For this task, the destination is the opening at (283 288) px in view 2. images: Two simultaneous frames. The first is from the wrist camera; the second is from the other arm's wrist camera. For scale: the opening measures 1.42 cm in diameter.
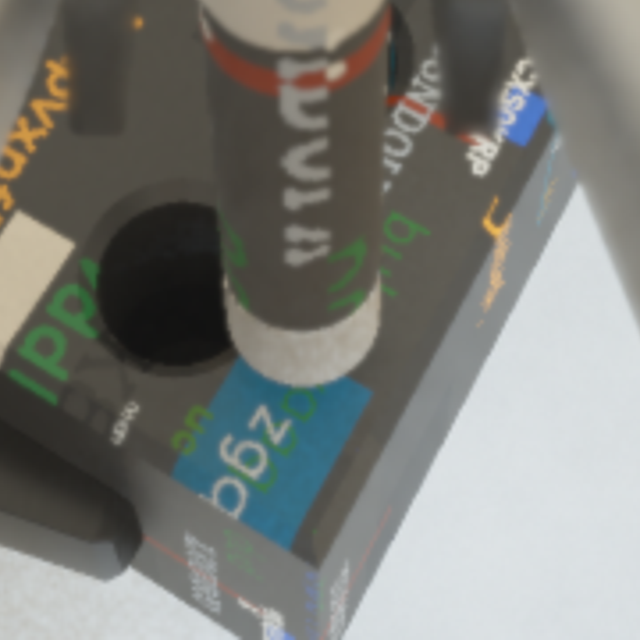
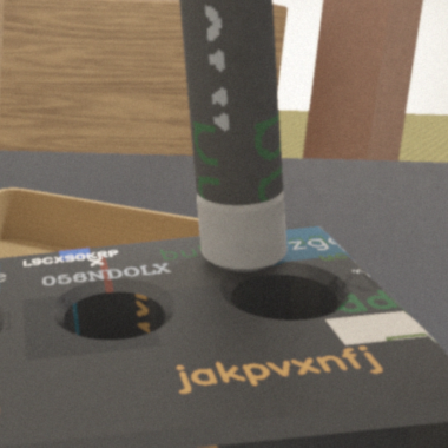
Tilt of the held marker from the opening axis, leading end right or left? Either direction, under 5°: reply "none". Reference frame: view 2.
none
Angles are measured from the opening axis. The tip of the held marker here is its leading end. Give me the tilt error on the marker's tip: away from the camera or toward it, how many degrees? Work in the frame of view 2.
Away from the camera, 2°
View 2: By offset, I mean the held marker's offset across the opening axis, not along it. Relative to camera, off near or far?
Far
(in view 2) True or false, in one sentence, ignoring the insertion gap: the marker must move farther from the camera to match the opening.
False, it must not move farther from the camera.
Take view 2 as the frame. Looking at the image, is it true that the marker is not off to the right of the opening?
Yes
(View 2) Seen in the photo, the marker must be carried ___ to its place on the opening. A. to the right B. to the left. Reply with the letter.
A
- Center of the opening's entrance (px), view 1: (179, 274)
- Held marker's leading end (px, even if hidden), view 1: (303, 315)
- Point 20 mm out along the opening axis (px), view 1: (167, 167)
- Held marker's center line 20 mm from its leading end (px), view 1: (300, 199)
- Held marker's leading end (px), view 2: (243, 254)
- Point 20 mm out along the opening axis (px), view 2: (277, 152)
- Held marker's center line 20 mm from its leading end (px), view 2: (234, 130)
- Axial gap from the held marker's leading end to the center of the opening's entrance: 0.4 mm
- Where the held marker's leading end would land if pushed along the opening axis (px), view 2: (243, 257)
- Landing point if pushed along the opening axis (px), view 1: (303, 316)
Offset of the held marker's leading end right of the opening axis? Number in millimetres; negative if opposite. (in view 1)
+10.1
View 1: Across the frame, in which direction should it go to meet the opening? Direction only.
left
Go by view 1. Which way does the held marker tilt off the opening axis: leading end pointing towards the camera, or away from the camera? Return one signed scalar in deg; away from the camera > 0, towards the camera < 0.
-2
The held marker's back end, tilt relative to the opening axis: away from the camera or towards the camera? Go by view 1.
Away
